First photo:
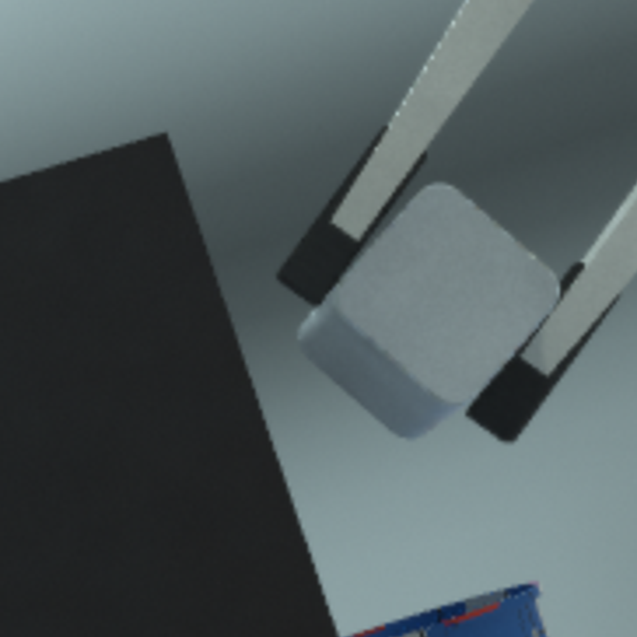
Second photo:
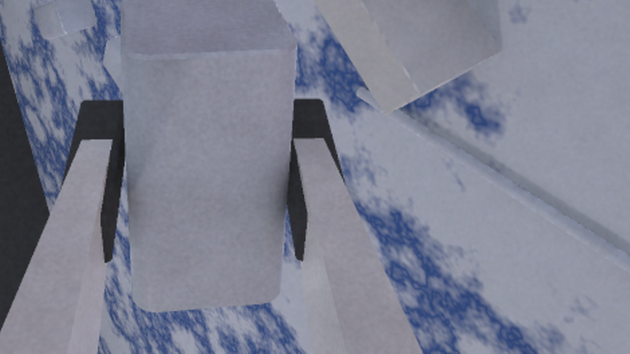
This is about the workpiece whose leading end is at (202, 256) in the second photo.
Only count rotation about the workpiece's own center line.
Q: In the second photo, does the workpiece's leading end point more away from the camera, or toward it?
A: Away
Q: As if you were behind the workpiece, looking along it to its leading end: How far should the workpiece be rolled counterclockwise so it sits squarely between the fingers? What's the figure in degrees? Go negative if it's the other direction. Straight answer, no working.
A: -6
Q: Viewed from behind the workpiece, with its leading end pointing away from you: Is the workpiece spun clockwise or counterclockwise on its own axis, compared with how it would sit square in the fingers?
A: Counterclockwise
